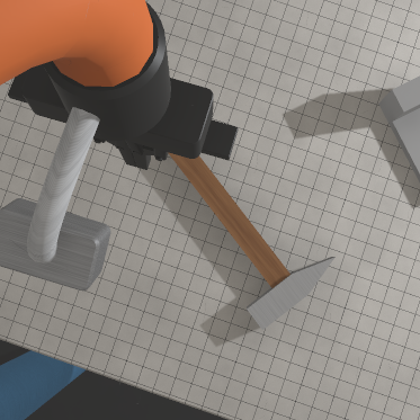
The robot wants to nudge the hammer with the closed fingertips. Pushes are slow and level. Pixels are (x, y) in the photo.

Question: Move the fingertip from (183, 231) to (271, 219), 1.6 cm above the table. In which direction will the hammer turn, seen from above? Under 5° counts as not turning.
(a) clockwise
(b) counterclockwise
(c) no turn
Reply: a
